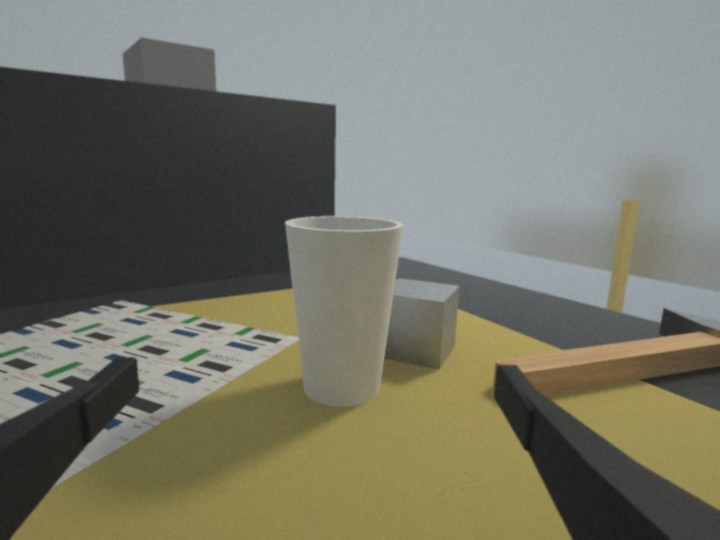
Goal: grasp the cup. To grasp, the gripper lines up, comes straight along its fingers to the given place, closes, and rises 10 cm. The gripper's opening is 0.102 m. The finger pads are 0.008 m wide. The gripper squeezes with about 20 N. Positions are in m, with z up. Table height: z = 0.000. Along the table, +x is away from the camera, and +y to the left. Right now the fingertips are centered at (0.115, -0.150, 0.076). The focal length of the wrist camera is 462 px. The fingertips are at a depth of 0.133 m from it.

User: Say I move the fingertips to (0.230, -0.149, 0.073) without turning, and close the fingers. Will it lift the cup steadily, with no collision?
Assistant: No.

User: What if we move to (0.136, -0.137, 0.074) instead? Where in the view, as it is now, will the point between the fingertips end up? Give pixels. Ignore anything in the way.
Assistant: (283, 356)

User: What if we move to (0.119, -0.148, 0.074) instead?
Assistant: (313, 380)
